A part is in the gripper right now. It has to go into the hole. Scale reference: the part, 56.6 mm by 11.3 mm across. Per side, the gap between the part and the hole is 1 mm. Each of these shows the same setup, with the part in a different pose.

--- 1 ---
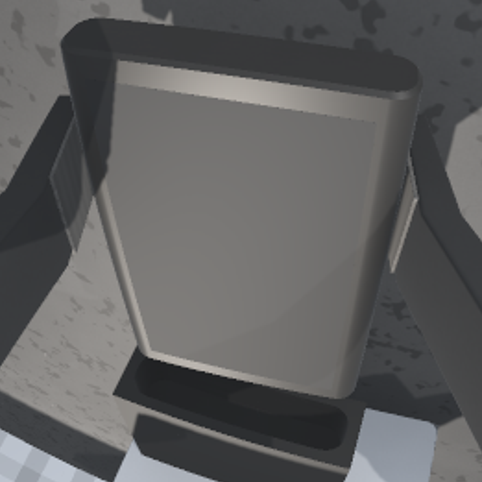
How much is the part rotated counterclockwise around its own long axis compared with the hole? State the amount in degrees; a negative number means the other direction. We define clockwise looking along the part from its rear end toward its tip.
3.9

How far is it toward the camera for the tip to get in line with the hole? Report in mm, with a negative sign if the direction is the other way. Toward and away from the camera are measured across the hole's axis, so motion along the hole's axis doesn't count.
6.3

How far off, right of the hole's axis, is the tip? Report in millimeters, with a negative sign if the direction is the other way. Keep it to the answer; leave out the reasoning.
2.0

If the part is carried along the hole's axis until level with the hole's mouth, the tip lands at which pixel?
(245, 381)

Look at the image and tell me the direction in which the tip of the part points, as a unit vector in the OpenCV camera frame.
[-0.04, 0.79, 0.61]

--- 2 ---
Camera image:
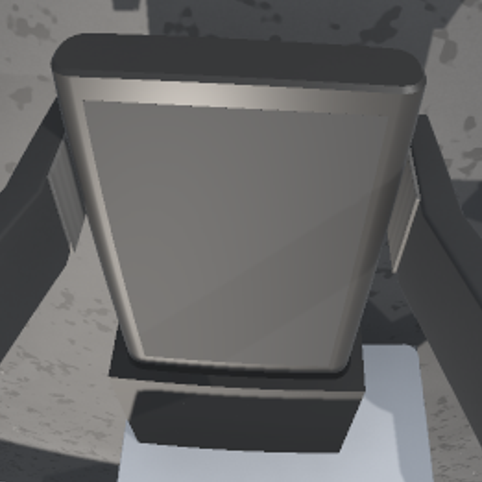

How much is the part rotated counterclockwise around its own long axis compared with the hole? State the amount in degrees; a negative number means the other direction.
0.0

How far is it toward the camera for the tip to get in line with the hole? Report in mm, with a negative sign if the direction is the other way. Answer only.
0.0

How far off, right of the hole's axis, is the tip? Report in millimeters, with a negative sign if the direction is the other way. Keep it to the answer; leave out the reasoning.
0.0

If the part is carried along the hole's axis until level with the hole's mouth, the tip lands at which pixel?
(237, 353)

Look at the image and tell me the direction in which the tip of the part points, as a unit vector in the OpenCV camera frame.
[-0.07, 0.76, 0.65]

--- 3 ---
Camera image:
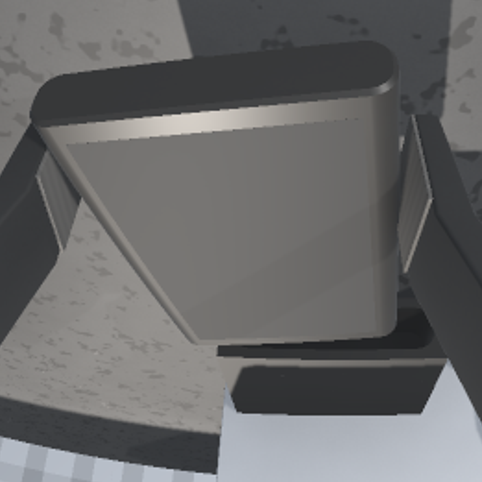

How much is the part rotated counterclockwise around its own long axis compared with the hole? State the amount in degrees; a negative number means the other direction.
1.9

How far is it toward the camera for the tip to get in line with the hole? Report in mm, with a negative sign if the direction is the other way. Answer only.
-4.6

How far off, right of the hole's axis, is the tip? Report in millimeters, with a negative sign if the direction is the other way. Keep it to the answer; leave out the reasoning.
-12.1

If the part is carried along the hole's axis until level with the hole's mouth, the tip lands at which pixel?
(290, 343)

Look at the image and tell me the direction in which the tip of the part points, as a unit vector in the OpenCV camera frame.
[0.13, 0.66, 0.74]

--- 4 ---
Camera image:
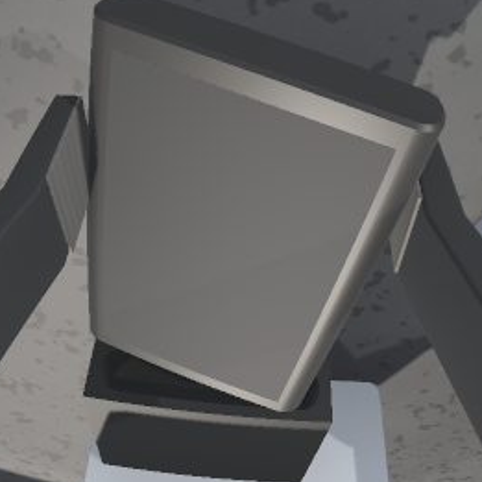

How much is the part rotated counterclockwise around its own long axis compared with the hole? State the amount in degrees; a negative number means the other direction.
-15.2

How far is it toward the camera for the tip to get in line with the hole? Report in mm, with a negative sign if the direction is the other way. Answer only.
-0.2

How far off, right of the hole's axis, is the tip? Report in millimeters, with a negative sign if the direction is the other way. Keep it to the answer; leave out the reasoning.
-4.4

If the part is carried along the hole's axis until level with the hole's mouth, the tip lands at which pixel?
(193, 379)

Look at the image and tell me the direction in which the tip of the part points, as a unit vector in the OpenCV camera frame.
[-0.24, 0.78, 0.58]

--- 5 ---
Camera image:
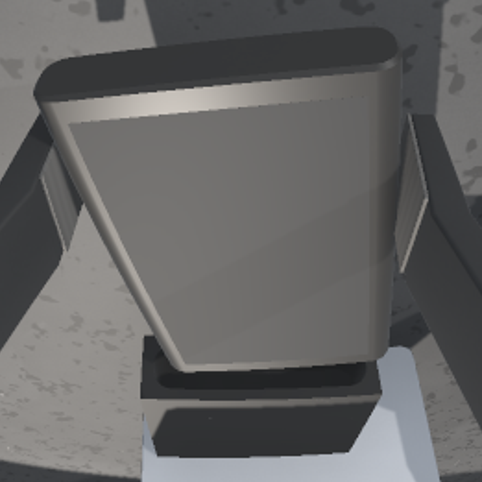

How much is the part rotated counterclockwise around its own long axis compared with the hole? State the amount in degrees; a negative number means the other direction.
-3.1

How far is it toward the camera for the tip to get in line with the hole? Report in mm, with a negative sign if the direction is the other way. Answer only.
-0.3

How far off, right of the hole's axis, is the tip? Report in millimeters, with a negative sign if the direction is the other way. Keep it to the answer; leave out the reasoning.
3.6

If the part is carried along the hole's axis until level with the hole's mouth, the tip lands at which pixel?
(274, 370)

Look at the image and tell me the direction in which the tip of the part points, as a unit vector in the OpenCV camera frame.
[0.08, 0.75, 0.66]
